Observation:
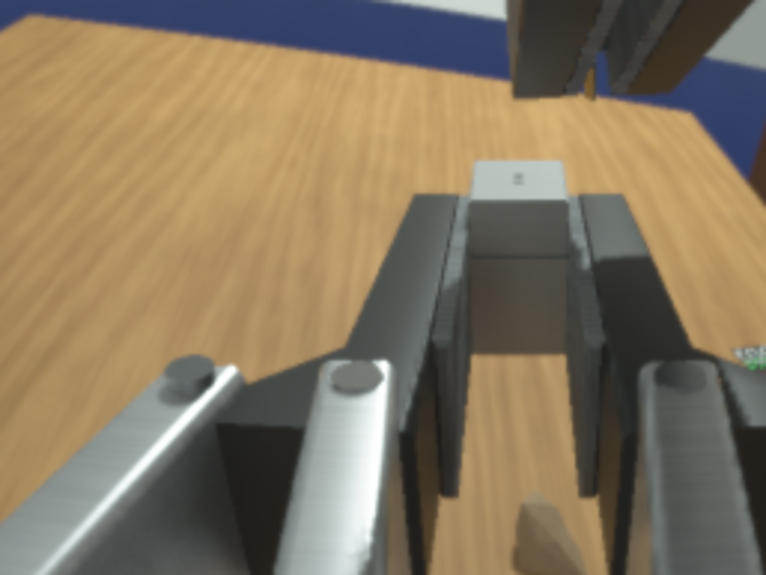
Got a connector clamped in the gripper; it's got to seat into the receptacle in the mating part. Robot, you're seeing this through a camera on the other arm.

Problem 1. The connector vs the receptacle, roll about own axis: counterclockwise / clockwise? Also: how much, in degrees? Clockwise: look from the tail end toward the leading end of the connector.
Unclear from this view: probably between 6° clockwise and 50° counterclockwise. A closer look or another angle would help.
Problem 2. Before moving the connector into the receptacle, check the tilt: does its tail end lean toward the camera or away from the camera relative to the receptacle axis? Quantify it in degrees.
Hard to tell from this view: somewhere between 11° toward and 21° away. I'd look again from closer, or from another side.
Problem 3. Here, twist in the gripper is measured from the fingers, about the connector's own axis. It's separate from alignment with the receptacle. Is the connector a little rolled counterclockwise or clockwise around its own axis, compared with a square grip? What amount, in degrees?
Hard to tell from this view: somewhere between 38° clockwise and 18° counterclockwise. I'd look again from closer, or from another side.
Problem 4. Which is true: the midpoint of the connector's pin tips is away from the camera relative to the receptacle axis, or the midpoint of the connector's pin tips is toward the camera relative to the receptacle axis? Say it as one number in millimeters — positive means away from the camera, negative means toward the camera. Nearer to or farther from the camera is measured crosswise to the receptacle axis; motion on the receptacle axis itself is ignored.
0.5
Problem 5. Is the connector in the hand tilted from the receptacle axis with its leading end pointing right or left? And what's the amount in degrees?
Unclear from this view: probably between 12° left and 19° right. I'd look again from closer, or from another side.
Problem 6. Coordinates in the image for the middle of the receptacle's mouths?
(518, 178)
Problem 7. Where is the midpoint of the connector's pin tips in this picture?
(590, 99)
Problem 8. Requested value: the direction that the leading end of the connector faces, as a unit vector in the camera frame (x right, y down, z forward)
[0.02, 0.95, 0.31]
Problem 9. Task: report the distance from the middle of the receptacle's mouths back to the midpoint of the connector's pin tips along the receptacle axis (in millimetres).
11.3 mm
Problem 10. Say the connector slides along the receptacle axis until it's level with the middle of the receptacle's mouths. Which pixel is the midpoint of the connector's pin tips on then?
(587, 178)
